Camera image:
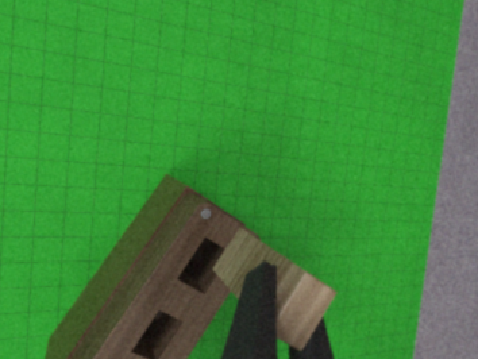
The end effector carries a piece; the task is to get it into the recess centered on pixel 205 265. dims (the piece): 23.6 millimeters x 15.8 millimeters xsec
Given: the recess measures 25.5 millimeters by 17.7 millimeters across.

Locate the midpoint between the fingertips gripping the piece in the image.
(282, 281)

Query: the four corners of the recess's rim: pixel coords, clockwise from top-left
(205, 236), (231, 252), (204, 294), (176, 279)

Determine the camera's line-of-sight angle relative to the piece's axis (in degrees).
26°

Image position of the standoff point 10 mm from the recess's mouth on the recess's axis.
(210, 271)

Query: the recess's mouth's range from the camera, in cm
21.4 cm

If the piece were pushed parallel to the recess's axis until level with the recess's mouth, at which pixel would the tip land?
(228, 246)

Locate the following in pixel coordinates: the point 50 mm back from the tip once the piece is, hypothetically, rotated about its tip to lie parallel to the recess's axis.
(282, 292)

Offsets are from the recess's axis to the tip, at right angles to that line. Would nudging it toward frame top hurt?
Yes

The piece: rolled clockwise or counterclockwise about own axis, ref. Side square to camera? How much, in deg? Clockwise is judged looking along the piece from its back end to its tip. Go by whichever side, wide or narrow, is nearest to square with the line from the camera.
Counterclockwise, 8°

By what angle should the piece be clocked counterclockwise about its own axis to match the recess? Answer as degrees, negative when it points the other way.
0
